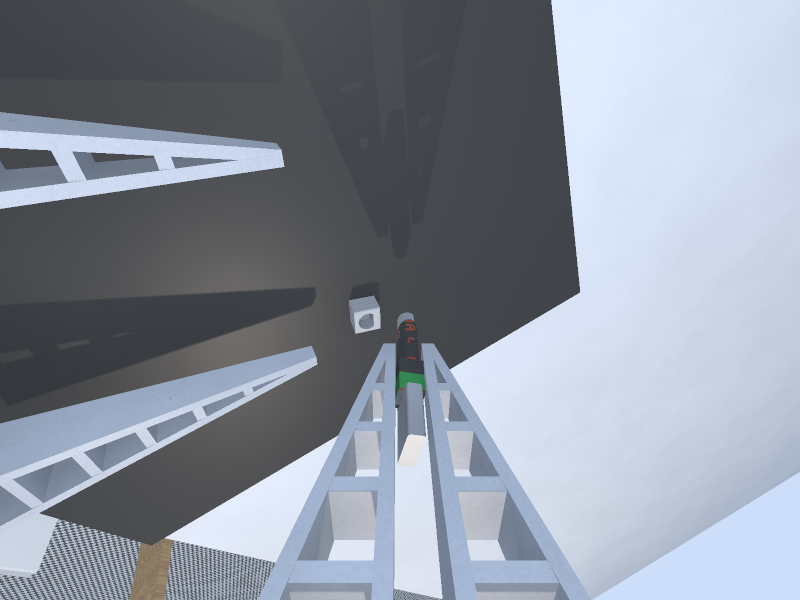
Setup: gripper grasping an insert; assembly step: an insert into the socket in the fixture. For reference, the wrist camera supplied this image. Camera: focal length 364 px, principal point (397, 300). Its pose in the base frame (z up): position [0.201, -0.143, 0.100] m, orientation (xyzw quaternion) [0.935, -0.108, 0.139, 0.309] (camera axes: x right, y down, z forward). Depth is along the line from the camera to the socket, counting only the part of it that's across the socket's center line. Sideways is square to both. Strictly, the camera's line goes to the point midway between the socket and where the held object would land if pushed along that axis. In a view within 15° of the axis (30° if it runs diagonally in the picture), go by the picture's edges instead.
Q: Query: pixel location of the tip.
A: (406, 319)
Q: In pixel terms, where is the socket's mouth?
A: (367, 321)
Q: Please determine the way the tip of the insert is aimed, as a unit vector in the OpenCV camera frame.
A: [0.00, -0.58, 0.82]
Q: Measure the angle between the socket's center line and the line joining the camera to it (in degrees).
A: 40 degrees
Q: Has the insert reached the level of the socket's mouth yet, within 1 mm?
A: No
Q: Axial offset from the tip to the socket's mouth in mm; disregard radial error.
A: 12.1 mm
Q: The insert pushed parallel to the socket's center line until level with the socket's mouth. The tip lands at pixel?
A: (395, 300)
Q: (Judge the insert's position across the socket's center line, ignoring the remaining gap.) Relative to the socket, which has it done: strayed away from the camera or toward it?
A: toward
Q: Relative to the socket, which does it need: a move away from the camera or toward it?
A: away
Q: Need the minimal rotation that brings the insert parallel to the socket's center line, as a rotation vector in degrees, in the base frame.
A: [3, 19, 0]
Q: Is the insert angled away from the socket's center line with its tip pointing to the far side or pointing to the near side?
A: Far side
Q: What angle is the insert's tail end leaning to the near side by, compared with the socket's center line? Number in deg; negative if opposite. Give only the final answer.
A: 7
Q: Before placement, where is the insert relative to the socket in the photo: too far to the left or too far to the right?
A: It's too far to the right.
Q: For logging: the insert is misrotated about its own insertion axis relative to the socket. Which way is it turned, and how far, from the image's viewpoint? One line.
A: clockwise 11 degrees
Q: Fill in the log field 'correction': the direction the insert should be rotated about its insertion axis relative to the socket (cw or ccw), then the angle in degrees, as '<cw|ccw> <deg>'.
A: ccw 11
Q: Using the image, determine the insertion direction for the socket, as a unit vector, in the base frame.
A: [0.00, 0.00, -1.00]
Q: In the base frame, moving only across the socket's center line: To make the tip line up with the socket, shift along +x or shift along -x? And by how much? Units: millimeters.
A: -x, 11.7 mm
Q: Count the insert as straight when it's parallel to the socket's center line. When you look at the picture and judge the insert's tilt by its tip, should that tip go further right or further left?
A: The tip should go further left.
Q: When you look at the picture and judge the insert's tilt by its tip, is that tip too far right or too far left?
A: The tip is too far right.
